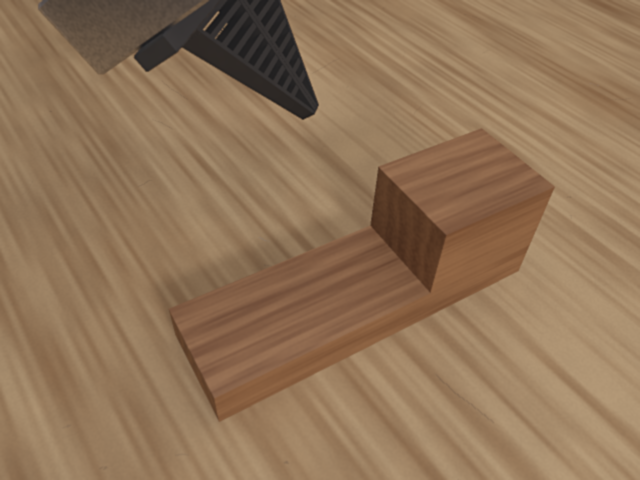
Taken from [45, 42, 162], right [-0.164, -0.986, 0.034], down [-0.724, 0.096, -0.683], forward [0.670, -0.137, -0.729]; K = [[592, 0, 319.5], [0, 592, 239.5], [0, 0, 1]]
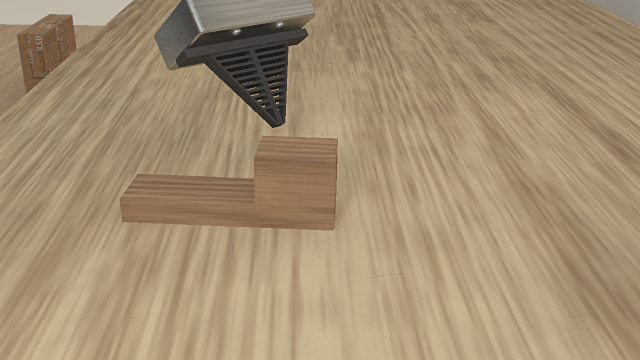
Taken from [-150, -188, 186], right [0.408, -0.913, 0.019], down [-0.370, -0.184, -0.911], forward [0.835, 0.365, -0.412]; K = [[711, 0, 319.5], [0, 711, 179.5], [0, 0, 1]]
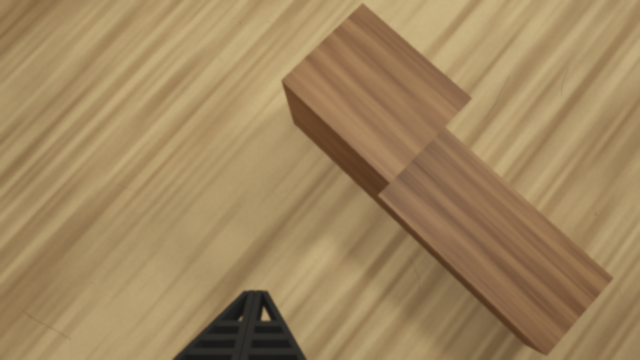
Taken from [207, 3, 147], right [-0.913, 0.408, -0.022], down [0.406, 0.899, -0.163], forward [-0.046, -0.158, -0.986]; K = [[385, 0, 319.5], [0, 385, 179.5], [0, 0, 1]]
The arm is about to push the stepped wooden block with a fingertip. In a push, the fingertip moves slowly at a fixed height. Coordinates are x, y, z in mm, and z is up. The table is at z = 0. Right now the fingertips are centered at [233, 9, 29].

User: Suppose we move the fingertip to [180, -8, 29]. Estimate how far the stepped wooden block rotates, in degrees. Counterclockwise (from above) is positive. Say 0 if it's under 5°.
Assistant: 0

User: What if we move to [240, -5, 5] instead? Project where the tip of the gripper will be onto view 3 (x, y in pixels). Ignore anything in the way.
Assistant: [237, 257]

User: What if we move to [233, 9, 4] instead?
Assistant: [269, 288]

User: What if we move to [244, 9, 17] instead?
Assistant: [234, 305]

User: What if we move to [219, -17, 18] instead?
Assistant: [271, 203]
